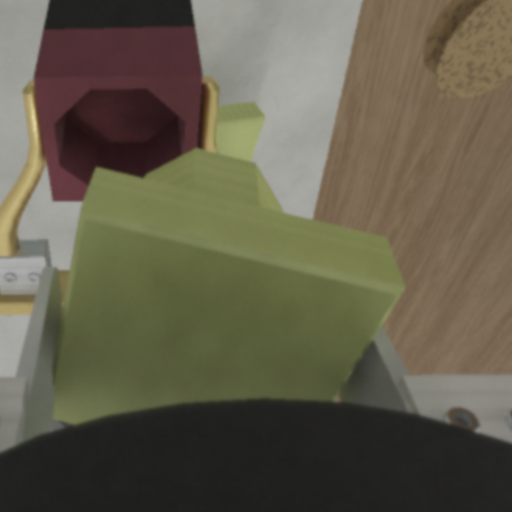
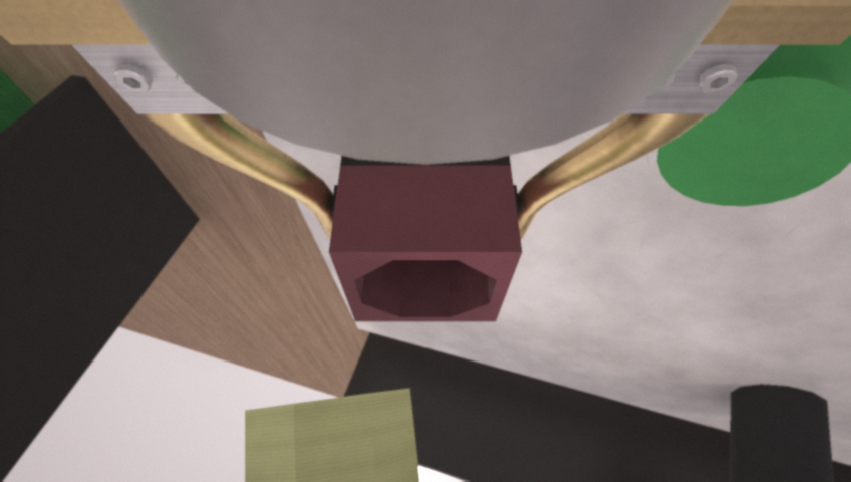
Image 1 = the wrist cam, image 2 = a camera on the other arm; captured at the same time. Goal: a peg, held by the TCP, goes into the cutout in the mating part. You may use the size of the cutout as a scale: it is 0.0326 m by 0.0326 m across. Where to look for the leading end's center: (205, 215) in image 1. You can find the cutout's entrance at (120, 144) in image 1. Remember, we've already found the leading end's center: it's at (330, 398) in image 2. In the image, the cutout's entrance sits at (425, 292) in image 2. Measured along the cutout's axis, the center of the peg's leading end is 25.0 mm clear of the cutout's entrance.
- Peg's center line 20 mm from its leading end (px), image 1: (203, 268)
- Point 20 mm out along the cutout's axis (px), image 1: (119, 197)
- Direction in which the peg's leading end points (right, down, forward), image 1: [0.14, -0.57, 0.81]
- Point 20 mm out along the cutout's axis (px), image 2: (425, 376)
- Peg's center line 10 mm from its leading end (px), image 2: (333, 451)
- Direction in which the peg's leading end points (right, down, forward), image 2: [-0.13, -0.94, 0.32]
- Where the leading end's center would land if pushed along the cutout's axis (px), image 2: (342, 290)
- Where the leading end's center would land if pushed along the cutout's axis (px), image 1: (197, 147)
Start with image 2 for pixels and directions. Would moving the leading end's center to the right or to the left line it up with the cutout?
Right
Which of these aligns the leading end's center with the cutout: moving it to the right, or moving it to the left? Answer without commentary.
Right
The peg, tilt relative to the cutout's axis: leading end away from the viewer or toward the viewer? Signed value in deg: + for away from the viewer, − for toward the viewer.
-11.7
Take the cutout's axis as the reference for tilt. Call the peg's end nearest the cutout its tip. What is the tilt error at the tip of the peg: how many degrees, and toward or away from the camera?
11.7° toward the camera
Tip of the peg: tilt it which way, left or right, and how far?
8.5° to the right
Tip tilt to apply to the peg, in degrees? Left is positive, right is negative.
-8.5°
